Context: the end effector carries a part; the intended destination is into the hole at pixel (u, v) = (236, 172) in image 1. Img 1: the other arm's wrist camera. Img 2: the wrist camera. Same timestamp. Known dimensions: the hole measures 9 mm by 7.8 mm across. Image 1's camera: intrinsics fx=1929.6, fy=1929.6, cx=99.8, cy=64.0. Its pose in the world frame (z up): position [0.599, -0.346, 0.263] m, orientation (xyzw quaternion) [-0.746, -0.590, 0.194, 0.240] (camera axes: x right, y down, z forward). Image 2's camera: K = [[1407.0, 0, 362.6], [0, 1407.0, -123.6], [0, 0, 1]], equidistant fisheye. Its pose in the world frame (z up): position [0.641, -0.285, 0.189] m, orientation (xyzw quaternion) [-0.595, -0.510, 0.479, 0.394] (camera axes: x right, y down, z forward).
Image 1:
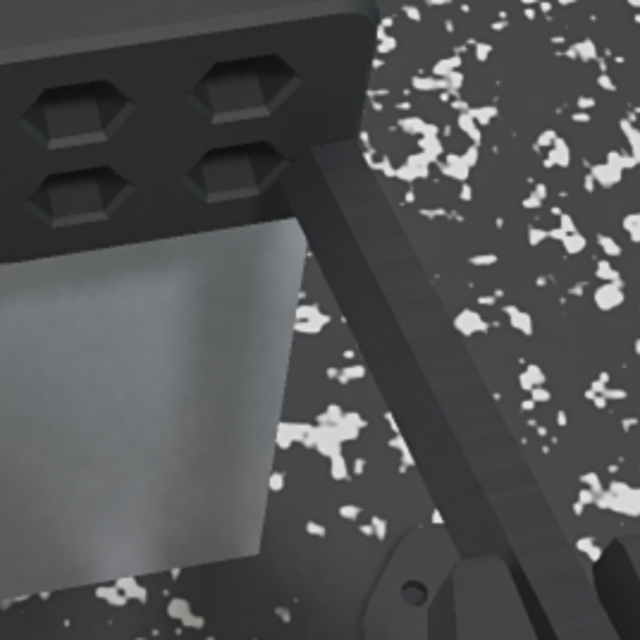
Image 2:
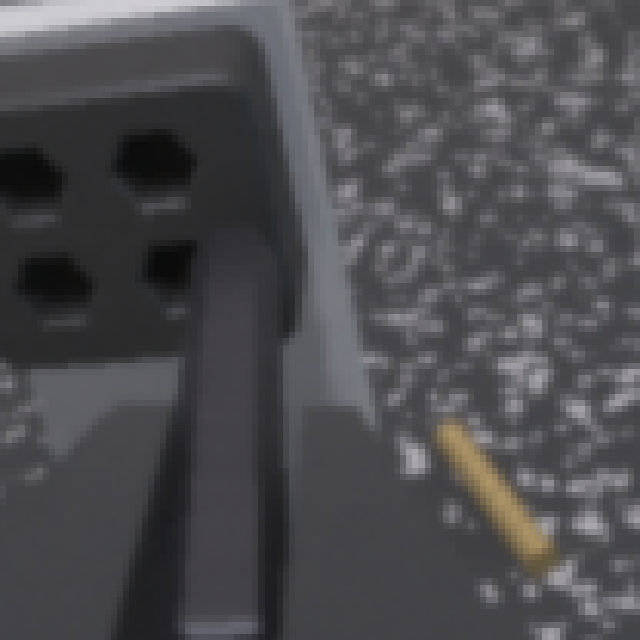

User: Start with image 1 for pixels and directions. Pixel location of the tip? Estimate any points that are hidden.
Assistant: (321, 167)

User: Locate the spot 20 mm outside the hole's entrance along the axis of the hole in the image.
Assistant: (289, 372)

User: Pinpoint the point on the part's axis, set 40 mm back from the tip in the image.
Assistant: (522, 566)

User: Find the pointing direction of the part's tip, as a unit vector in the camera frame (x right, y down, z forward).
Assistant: [-0.30, -0.70, 0.65]

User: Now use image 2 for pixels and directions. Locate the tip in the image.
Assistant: (234, 258)

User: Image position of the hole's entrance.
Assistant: (181, 278)

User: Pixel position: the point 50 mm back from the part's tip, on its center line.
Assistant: (226, 516)

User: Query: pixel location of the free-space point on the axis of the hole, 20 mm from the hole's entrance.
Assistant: (151, 383)

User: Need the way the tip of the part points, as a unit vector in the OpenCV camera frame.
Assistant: [-0.07, -0.10, 0.99]

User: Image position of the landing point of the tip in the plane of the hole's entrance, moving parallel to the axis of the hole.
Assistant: (238, 245)

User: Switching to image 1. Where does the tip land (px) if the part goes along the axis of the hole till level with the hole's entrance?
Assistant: (313, 141)

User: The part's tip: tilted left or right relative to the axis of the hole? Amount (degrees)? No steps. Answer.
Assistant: left, 8 degrees

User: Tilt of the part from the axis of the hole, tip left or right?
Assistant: left

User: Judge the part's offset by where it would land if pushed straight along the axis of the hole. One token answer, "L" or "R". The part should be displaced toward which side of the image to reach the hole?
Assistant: L

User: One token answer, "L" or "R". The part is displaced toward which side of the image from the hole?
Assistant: R

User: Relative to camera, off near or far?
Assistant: Near

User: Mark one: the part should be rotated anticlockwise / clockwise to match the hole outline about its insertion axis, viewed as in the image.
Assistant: anticlockwise

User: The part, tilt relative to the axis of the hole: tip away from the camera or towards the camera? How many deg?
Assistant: away, 5 degrees

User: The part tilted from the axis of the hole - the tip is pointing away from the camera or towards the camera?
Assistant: away
